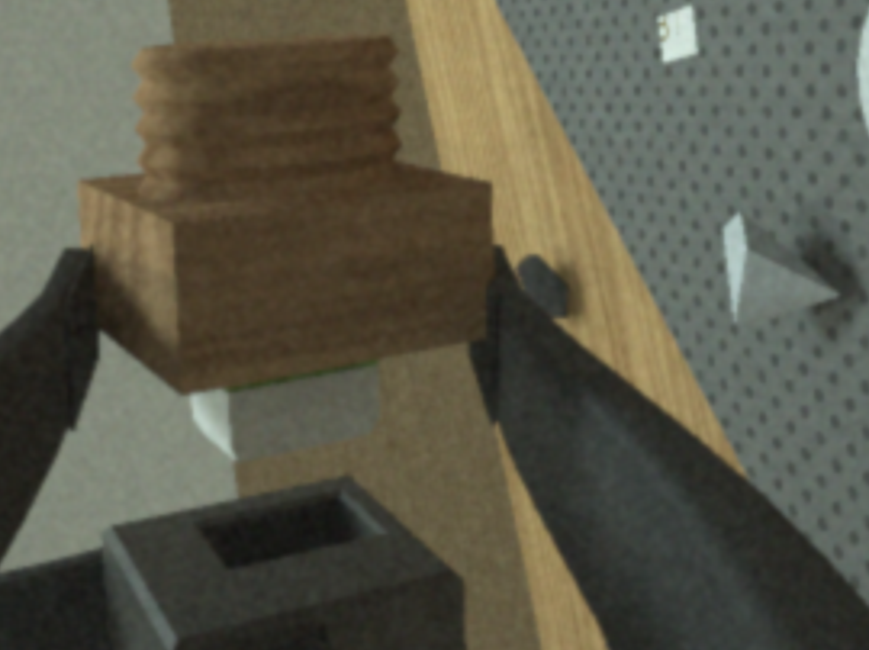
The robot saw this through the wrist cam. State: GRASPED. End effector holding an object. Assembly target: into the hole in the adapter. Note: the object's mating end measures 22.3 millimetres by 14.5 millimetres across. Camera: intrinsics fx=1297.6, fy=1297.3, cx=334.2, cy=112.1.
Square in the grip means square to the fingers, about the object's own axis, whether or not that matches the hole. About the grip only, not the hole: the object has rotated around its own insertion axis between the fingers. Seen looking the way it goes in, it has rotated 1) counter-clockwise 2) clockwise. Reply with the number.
1
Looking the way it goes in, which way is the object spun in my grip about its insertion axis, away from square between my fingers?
Counterclockwise
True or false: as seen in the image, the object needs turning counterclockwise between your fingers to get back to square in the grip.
False
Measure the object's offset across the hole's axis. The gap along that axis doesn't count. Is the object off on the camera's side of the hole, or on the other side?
the camera's side
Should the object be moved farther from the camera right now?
Yes
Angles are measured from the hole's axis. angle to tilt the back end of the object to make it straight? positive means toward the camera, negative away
+2°
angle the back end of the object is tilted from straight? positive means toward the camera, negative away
-2°
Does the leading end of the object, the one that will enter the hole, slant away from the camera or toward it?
toward
